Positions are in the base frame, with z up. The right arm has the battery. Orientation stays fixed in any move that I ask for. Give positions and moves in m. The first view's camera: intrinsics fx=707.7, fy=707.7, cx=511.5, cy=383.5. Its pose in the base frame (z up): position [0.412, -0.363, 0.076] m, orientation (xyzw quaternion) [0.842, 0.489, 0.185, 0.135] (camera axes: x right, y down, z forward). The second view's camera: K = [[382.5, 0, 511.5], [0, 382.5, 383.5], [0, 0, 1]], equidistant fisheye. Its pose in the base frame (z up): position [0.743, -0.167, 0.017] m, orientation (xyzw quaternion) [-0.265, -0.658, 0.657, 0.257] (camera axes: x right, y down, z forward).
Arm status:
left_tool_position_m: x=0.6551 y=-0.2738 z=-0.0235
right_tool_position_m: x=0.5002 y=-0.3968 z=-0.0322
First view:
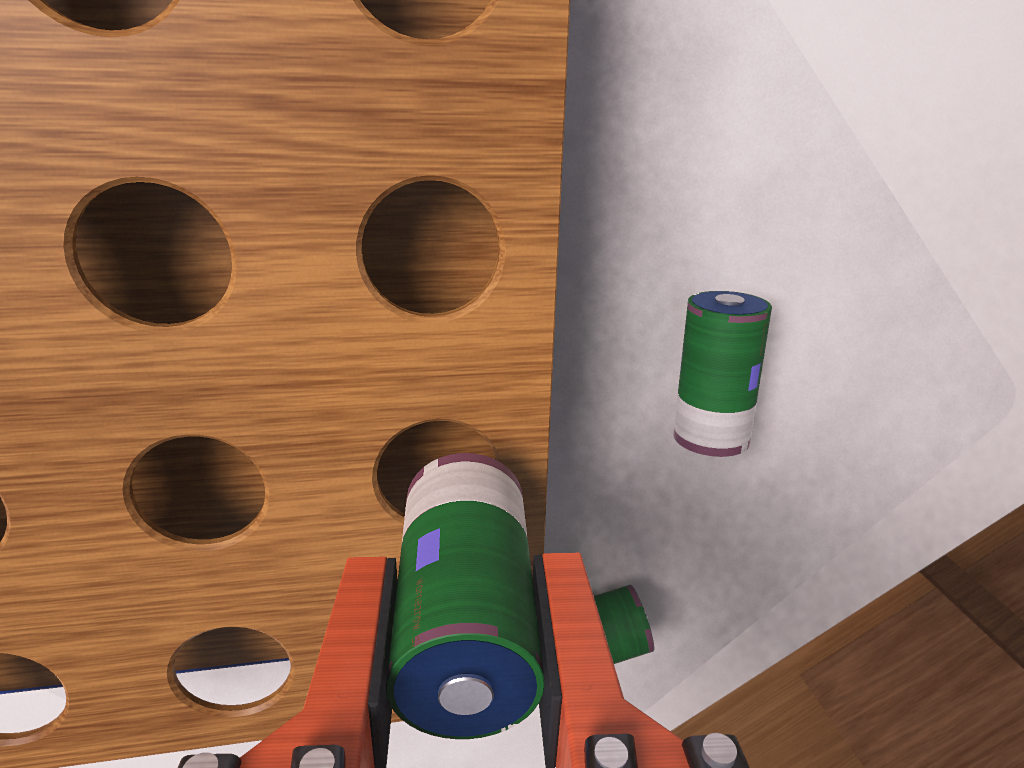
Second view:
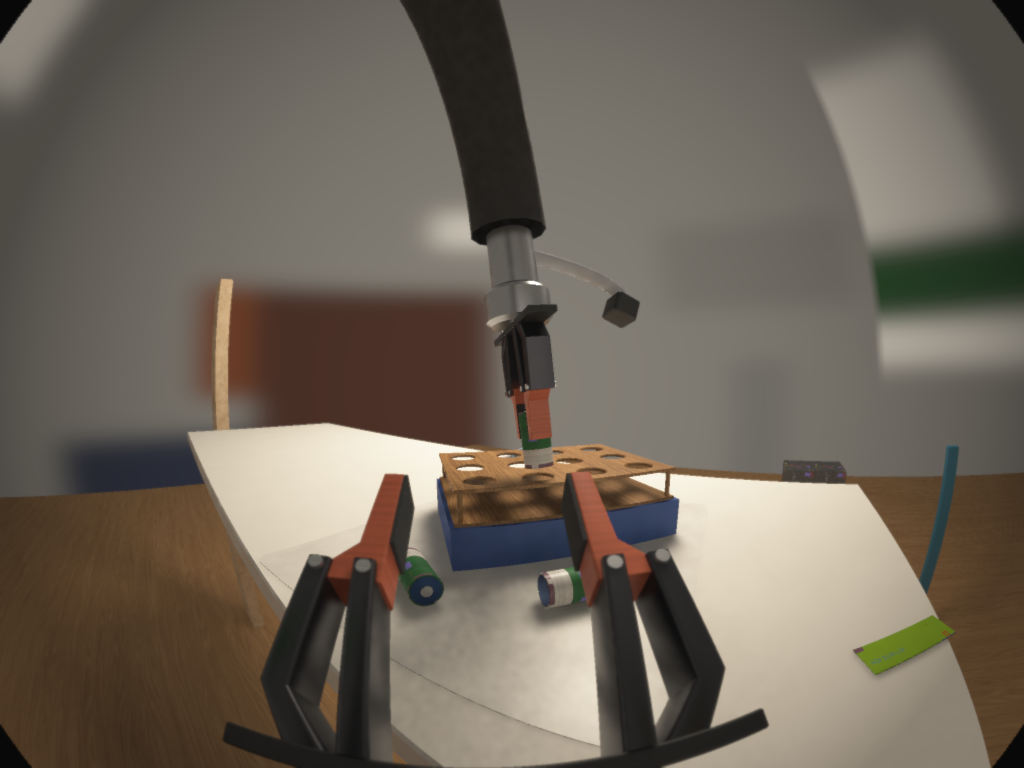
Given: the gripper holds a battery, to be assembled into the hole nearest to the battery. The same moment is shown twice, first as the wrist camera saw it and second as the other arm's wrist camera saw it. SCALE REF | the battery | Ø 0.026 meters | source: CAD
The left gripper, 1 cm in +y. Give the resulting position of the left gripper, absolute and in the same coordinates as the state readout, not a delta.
x=0.6551 y=-0.2638 z=-0.0235
